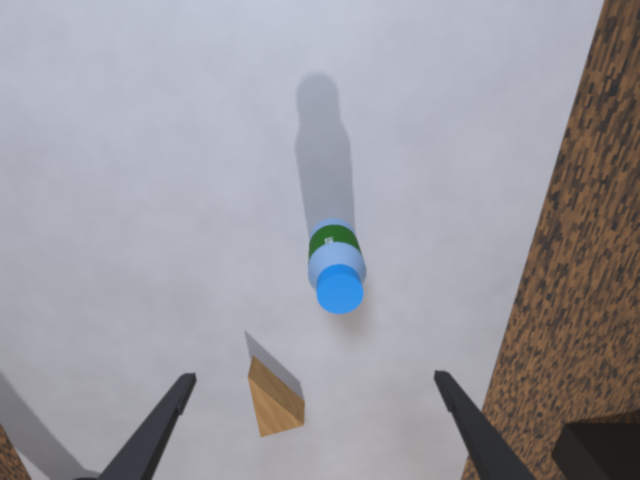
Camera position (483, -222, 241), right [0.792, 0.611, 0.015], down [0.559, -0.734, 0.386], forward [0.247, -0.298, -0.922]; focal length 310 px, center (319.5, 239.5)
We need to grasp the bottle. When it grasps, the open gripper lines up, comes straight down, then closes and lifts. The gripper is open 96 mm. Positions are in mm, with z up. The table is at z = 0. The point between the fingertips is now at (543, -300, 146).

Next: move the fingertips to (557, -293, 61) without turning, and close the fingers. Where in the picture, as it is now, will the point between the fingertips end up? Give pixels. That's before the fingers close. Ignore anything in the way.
(339, 277)

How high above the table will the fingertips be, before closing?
61 mm

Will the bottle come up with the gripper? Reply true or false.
true

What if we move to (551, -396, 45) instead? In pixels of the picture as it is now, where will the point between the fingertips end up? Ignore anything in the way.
(251, 352)

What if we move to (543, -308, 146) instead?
(304, 386)
